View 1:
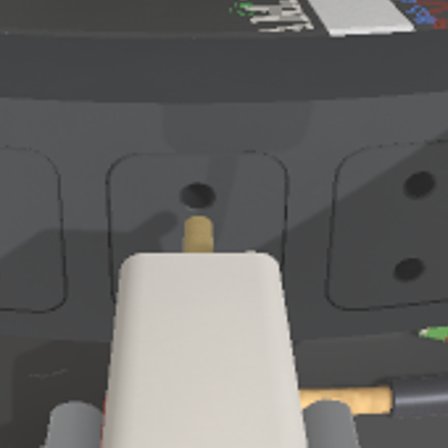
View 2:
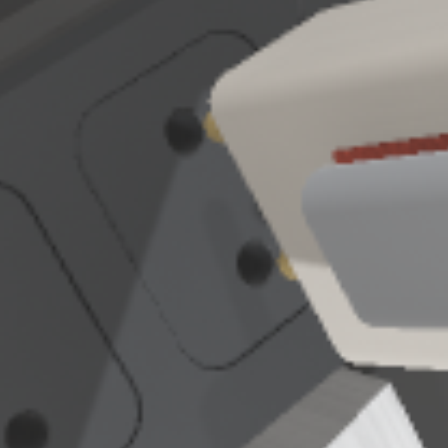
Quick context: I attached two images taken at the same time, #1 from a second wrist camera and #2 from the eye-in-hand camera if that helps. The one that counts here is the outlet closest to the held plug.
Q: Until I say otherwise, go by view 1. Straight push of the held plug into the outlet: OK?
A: Yes. It's lined up and straight, so guide it straight in.
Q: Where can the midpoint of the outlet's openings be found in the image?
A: [197, 241]
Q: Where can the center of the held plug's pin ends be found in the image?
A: [197, 269]
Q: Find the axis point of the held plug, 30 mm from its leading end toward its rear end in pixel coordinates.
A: [200, 395]
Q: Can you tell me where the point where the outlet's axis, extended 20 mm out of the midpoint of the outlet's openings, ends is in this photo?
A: [198, 314]
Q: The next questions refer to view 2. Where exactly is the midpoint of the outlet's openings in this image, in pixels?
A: [221, 198]
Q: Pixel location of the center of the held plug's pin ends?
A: [255, 194]
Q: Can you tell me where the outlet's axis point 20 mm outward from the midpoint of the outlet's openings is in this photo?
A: [313, 190]
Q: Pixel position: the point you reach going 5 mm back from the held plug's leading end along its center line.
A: [278, 192]
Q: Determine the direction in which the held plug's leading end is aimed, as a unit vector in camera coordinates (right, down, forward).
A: [-0.58, 0.00, 0.82]
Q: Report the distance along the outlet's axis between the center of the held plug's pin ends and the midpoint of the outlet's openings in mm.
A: 8.0 mm
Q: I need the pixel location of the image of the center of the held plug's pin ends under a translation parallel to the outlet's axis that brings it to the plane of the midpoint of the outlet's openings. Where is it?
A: [221, 197]
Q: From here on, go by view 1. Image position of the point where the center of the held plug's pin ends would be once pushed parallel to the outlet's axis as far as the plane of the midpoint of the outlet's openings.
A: [197, 241]
